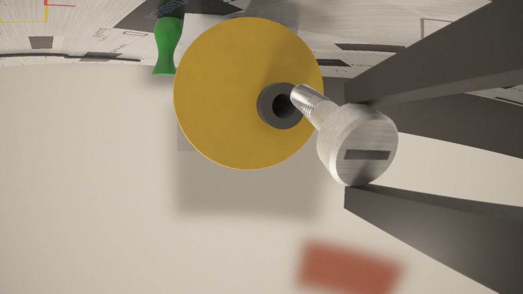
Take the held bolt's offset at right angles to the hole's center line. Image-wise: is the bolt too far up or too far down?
Too far up
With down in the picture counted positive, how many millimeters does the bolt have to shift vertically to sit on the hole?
6.2 mm
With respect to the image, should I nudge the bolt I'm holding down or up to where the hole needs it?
down
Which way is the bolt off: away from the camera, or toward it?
away
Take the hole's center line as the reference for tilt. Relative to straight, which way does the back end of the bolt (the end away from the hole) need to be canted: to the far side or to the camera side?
Far side
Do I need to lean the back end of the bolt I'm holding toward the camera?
No.
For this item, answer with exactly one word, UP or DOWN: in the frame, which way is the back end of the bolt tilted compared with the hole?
DOWN
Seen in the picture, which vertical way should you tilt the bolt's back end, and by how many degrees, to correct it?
Up, 14.6°
